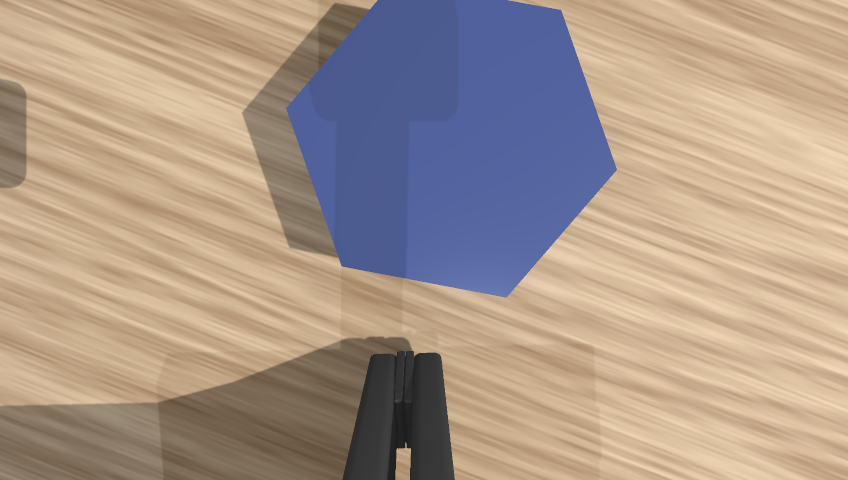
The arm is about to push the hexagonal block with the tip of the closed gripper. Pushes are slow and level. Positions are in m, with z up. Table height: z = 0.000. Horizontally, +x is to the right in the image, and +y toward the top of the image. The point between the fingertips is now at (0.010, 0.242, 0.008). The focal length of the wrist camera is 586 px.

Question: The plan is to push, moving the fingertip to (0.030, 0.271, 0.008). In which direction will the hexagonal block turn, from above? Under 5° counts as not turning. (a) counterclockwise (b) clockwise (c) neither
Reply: a

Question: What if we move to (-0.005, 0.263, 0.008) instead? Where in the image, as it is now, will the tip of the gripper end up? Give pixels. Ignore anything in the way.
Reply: (339, 280)

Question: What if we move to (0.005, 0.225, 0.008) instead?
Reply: (382, 443)

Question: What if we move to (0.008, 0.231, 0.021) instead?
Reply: (393, 438)
